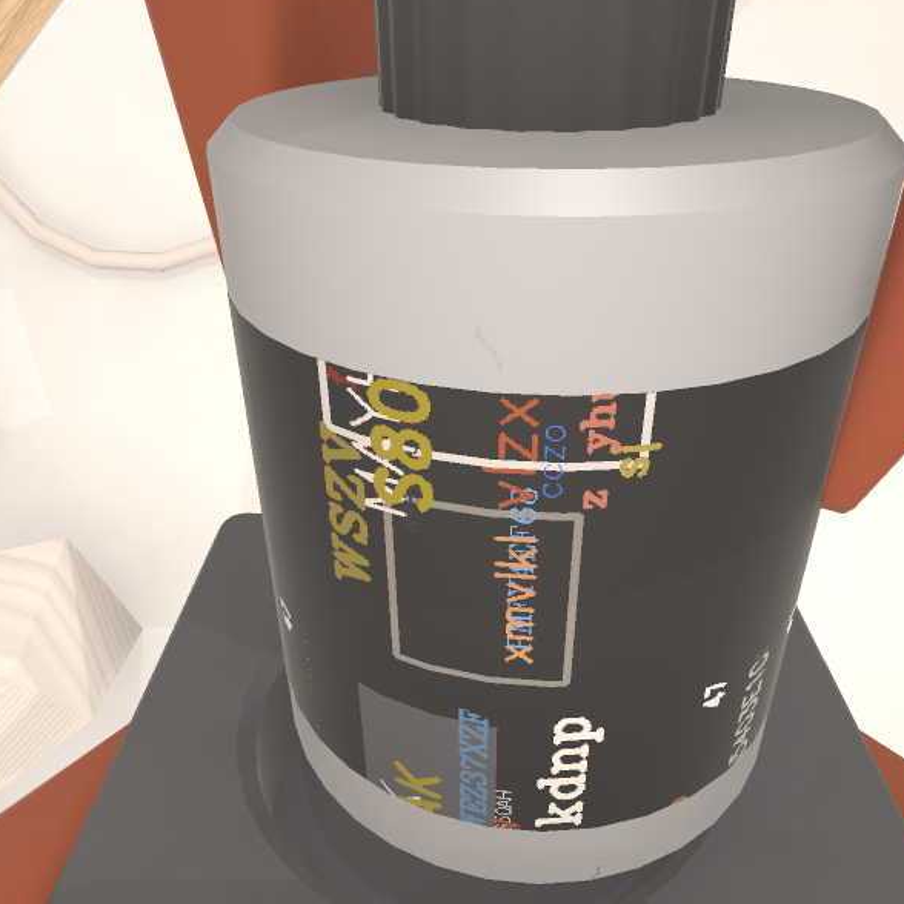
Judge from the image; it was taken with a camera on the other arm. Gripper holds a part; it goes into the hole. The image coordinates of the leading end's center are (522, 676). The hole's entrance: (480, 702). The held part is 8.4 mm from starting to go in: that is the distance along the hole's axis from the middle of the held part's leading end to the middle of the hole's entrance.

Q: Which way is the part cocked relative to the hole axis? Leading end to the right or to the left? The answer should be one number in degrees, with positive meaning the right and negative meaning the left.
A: 0.3
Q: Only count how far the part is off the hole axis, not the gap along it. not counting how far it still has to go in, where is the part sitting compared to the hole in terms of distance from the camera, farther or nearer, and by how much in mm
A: nearer, 3.5 mm
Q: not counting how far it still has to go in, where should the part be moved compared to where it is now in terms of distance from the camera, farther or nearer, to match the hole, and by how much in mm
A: farther, 3.5 mm
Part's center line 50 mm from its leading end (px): (540, 258)
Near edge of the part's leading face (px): (522, 874)
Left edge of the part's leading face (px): (317, 667)
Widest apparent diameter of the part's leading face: 428 px
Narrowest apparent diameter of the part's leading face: 323 px
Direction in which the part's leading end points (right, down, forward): [0.01, 0.87, 0.50]
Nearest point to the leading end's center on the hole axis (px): (481, 653)
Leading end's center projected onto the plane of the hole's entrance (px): (520, 726)
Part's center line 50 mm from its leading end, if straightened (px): (543, 257)
